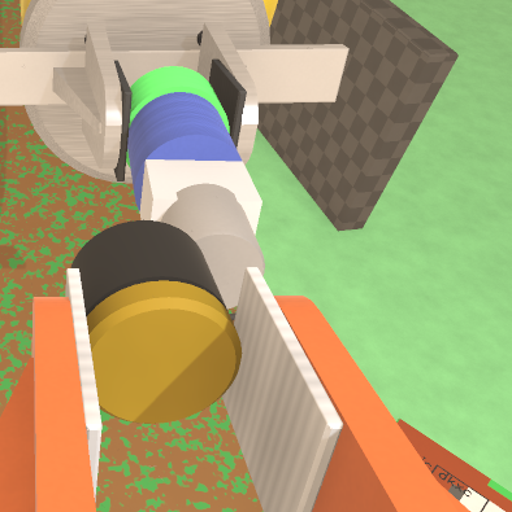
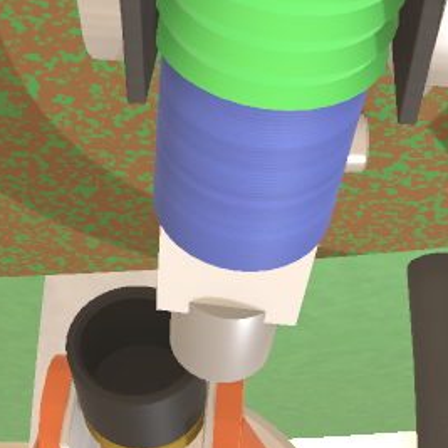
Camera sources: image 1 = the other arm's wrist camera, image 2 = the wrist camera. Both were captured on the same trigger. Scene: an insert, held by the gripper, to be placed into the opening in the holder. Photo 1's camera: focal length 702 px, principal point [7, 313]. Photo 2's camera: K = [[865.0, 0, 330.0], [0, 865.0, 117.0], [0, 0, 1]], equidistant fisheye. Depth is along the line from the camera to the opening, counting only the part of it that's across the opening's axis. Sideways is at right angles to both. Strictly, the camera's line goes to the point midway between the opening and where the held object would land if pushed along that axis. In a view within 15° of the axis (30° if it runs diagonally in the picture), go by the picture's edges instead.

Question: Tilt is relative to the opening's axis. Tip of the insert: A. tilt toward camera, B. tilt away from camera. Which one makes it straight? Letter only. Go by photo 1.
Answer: B

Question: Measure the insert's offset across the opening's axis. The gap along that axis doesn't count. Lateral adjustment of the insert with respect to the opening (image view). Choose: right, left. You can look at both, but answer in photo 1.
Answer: Left

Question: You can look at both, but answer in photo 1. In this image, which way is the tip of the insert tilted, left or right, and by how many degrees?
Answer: Left, 3.9 degrees

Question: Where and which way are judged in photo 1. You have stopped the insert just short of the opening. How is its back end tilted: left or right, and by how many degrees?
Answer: Right, 3.9°

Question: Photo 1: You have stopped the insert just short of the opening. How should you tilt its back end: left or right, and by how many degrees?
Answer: Left, 3.9°

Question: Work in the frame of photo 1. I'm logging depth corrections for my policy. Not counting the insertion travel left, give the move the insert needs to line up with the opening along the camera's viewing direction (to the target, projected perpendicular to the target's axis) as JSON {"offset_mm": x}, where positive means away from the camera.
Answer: {"offset_mm": -6}
